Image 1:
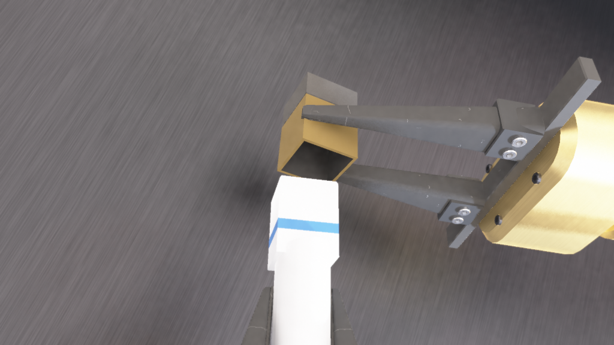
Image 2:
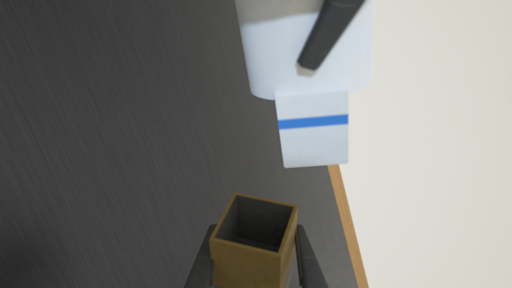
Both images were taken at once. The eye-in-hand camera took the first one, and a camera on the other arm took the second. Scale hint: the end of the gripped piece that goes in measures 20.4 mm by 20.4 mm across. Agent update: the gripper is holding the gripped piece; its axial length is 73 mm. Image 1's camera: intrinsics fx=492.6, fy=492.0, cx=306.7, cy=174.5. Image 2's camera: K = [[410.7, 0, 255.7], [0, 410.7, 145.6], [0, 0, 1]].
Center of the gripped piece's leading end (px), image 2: (314, 146)
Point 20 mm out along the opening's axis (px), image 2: (255, 179)
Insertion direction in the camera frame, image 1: [0.05, -0.80, 0.59]

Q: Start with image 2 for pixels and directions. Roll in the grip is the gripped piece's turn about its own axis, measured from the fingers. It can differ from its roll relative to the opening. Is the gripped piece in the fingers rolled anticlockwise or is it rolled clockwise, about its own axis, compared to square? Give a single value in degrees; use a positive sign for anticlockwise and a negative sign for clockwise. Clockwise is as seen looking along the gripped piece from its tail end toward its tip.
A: -11.1
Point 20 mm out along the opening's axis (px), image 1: (314, 203)

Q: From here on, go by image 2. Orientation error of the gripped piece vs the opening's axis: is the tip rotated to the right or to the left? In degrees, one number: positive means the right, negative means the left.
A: 7.3

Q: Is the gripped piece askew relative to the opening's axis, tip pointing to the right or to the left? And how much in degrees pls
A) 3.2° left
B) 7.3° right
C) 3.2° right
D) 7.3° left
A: B
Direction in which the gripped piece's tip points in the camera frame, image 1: [0.02, -0.88, 0.47]
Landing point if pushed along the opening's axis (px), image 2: (308, 207)
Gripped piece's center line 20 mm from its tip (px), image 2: (310, 96)

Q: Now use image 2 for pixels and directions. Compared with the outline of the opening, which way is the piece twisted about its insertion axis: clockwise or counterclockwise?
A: It's twisted counterclockwise.

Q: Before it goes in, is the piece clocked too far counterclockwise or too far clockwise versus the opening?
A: counterclockwise

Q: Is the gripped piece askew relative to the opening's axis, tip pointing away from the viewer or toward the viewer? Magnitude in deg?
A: 3.9° away

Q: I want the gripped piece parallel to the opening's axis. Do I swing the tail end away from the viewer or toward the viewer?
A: Away
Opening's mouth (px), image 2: (255, 221)
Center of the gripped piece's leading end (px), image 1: (303, 190)

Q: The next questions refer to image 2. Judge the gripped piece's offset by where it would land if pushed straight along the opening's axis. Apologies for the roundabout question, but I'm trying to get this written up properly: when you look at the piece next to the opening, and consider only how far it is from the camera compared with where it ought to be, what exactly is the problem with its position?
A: It's too far from the camera

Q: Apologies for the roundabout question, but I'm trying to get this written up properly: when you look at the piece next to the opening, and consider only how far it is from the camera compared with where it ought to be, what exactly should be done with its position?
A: Move it closer to the camera
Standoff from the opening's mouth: 28.3 mm
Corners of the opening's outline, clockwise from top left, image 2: (236, 194), (293, 206), (278, 253), (214, 237)
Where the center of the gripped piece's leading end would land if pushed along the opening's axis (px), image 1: (307, 132)
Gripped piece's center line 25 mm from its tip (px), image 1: (301, 256)
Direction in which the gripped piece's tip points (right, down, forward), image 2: [0.14, 0.77, 0.62]
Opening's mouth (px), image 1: (316, 164)
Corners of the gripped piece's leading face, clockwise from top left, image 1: (281, 175), (336, 181), (323, 204), (273, 199)

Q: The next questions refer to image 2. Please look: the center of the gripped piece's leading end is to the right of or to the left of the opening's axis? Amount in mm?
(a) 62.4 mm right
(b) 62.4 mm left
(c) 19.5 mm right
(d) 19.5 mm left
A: c

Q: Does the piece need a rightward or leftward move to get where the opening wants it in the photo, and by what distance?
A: Leftward, 19.5 mm

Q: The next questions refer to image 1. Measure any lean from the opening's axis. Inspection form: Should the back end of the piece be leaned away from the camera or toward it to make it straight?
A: The back end should be leaned 7.9° toward the camera.
